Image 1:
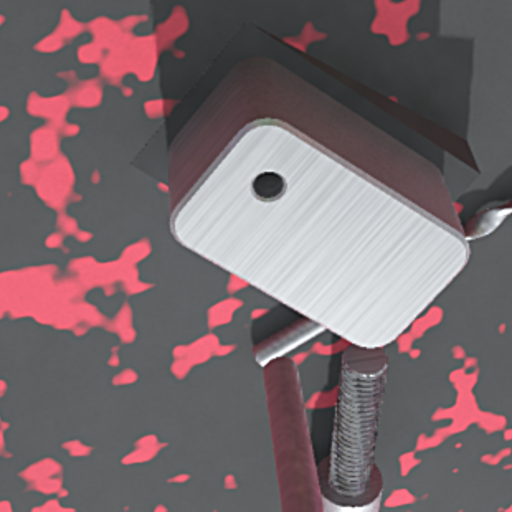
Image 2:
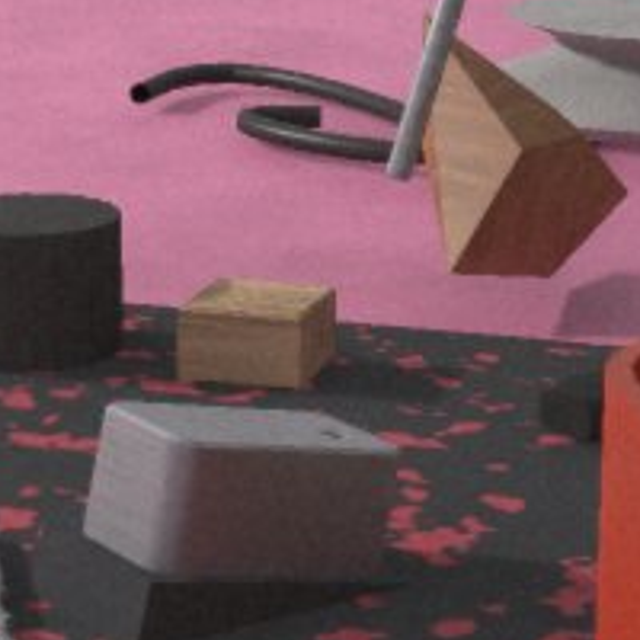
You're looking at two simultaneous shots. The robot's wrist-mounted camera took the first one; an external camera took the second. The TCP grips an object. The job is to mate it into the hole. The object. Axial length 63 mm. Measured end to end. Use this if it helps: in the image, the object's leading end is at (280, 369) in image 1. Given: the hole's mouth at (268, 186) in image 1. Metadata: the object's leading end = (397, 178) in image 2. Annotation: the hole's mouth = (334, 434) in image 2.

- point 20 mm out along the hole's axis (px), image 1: (282, 277)

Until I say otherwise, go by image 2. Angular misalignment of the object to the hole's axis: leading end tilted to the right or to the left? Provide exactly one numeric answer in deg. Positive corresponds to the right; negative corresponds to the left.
-6

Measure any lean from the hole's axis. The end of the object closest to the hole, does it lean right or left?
It leans left.

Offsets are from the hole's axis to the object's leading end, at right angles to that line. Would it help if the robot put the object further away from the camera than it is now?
No

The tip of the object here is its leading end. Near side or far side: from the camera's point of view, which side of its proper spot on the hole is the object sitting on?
Far side
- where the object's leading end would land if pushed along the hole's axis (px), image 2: (346, 434)
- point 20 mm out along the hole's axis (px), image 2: (360, 298)
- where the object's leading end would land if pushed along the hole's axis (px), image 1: (254, 178)

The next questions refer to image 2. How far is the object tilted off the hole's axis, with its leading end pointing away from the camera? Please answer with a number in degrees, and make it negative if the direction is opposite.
2

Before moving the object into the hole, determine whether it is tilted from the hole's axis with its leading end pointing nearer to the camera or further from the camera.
further
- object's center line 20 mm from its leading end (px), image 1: (300, 497)
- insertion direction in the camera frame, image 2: [-0.20, 0.98, 0.09]
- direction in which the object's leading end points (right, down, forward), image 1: [-0.07, -0.32, 0.95]
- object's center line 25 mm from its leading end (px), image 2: (448, 11)
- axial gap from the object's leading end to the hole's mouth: 38 mm

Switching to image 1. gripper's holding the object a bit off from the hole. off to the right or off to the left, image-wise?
to the left

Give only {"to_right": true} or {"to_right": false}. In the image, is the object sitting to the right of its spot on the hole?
{"to_right": false}
